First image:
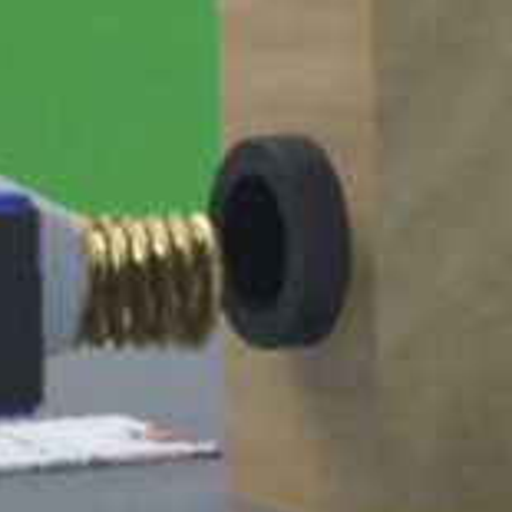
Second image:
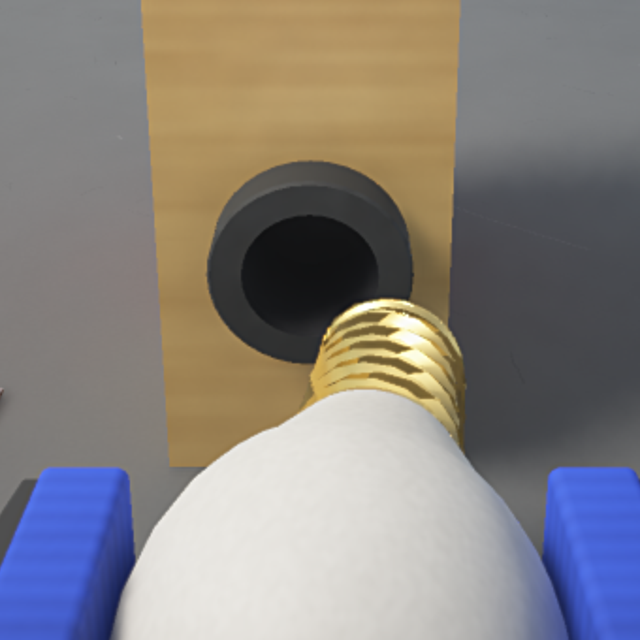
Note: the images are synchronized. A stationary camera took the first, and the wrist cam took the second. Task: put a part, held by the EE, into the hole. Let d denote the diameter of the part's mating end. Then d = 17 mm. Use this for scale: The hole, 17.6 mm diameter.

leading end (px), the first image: [202, 283]
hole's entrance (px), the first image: [253, 243]
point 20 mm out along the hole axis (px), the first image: [104, 254]
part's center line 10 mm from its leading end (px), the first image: [120, 282]
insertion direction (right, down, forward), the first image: [0.97, -0.07, 0.24]
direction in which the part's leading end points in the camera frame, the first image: [1.00, 0.01, 0.09]
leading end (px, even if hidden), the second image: [392, 362]
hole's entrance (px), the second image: [309, 277]
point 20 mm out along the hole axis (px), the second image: [303, 387]
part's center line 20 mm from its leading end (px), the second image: [369, 494]
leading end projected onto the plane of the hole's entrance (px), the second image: [386, 300]
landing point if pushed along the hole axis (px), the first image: [292, 276]

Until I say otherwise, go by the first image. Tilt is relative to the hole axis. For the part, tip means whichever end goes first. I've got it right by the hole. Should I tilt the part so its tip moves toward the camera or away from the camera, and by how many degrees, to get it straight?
Tip away from the camera, 9°

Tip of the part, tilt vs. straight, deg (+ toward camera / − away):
9°

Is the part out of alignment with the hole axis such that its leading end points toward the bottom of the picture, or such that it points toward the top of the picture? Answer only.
down

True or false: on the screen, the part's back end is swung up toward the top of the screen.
True

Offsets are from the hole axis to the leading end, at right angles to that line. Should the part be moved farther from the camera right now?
Yes

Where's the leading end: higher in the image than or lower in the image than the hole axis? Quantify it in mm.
4.4 mm lower

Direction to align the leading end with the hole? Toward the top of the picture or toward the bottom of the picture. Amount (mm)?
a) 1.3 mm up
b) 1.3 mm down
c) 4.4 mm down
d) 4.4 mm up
d

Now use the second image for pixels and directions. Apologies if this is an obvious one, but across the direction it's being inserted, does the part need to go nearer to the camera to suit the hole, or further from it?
nearer

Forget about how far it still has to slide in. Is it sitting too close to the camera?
No
